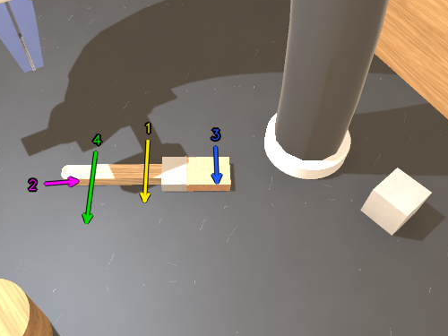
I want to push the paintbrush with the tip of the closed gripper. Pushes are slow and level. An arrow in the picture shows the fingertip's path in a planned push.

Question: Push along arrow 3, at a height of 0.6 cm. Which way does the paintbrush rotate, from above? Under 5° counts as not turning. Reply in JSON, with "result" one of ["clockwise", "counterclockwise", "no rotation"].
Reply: {"result": "clockwise"}

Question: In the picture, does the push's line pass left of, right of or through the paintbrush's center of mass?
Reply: Right of it

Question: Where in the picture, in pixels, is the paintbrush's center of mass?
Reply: [158, 174]

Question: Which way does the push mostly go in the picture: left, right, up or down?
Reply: down

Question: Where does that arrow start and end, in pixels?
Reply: From [215, 147] to [217, 182]
